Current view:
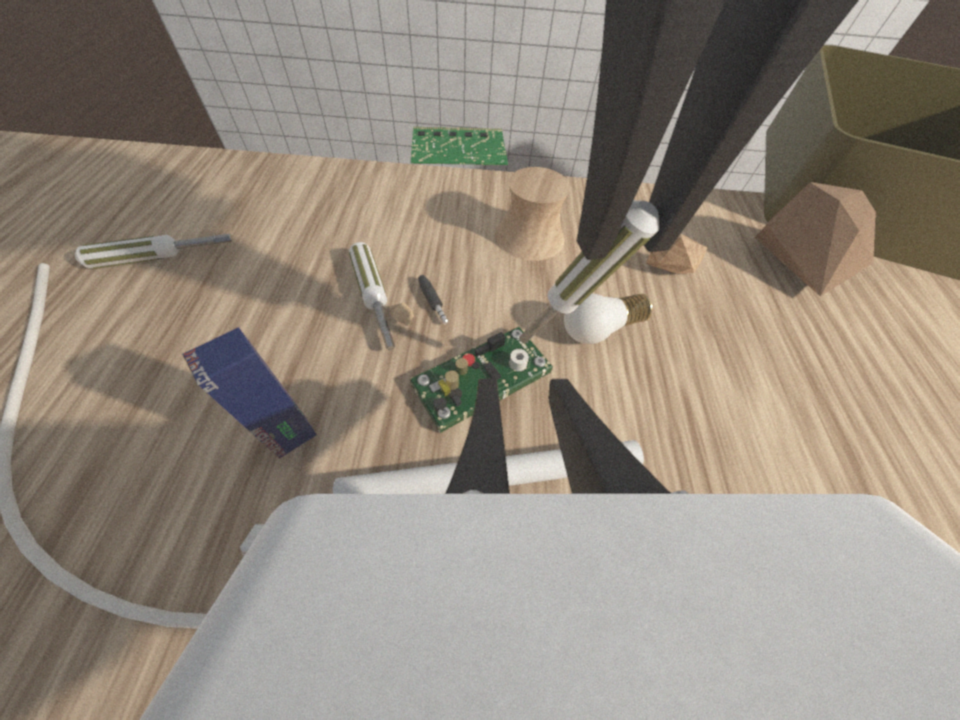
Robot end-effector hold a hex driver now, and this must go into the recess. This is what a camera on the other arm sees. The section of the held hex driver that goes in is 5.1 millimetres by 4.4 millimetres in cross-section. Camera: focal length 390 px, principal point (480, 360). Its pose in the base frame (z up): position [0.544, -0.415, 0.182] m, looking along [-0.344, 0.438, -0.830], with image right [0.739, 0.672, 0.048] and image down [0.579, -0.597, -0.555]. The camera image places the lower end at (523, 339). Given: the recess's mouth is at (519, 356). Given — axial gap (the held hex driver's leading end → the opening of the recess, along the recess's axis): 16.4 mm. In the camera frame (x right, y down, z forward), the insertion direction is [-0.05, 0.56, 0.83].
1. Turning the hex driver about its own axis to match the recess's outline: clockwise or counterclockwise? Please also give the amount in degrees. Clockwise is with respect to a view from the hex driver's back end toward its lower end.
Can't tell exactly from this view: somewhere between 14 degrees counterclockwise and 44 degrees counterclockwise. A closer look or another angle would help.
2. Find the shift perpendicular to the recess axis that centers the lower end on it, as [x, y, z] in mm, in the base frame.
[-0.5, 1.3, 0.0]
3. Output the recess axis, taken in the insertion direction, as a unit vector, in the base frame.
[0.00, 0.00, -1.00]
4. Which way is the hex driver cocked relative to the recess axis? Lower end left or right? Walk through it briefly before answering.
Lower end at (523, 339)
50 mm back along its center line: (581, 279)
If it were straight, that would be at (541, 260)
The difference has a component of 43.1 px right
At about 2.66 px/mm, that's 43.1 / 2.66 = 16.2 mm
Its back end leans asin(16.2 / 50) = 19° that way, so its lower end points left
Final answer: left
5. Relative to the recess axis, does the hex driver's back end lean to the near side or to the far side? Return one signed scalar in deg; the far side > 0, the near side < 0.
-3
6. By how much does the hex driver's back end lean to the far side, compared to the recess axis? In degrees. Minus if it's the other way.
-3
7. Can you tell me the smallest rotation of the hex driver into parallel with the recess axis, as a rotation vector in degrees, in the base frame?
[7, -18, 0]
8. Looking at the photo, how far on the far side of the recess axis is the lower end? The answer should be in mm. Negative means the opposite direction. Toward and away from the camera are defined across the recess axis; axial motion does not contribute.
-1.4
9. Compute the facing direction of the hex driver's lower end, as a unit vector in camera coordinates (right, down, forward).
[-0.35, 0.42, 0.84]
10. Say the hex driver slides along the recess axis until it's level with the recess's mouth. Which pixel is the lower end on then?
(518, 358)
